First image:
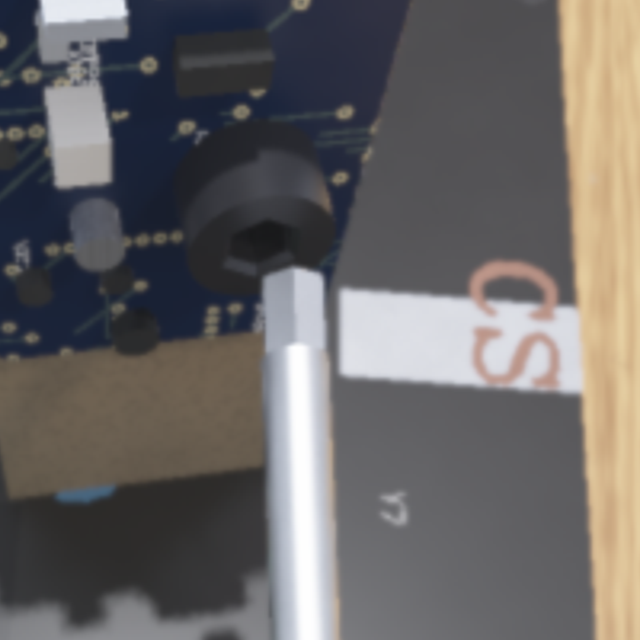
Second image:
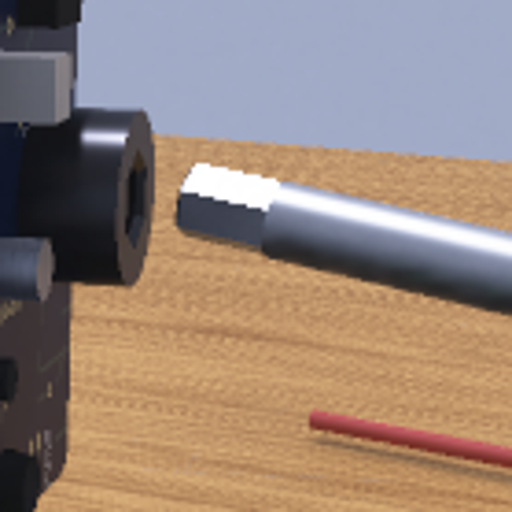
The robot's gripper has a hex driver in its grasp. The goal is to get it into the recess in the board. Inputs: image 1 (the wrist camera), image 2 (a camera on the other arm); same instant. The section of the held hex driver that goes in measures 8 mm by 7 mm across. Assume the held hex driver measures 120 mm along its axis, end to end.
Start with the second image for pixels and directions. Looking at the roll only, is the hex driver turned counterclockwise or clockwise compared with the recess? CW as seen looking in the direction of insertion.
Counterclockwise
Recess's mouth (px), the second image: (136, 199)
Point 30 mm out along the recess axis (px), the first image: (311, 470)
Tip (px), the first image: (292, 280)
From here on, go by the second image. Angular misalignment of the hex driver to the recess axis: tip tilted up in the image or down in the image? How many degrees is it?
Up, 10°
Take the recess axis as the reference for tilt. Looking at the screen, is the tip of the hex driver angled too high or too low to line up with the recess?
Too high
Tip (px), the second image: (186, 198)
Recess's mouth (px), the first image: (261, 248)
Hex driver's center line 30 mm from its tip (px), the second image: (460, 262)
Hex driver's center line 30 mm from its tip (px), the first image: (300, 522)
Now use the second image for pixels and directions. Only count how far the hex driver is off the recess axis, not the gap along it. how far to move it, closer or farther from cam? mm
closer, 2.8 mm
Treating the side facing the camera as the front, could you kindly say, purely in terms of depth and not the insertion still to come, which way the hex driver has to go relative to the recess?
Toward the front
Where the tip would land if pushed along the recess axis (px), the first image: (284, 246)
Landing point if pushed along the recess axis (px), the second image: (142, 196)
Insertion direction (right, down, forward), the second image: [-0.95, -0.11, 0.28]
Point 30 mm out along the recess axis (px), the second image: (423, 213)
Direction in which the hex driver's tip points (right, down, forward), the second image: [-0.89, -0.30, 0.35]
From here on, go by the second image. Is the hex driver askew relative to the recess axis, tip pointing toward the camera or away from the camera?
Away
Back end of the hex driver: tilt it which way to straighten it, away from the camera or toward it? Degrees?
Away from the camera, 7°
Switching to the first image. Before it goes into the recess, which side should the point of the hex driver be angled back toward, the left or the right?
It should be angled back toward the left.
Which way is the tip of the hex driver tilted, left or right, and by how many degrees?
Right, 10 degrees
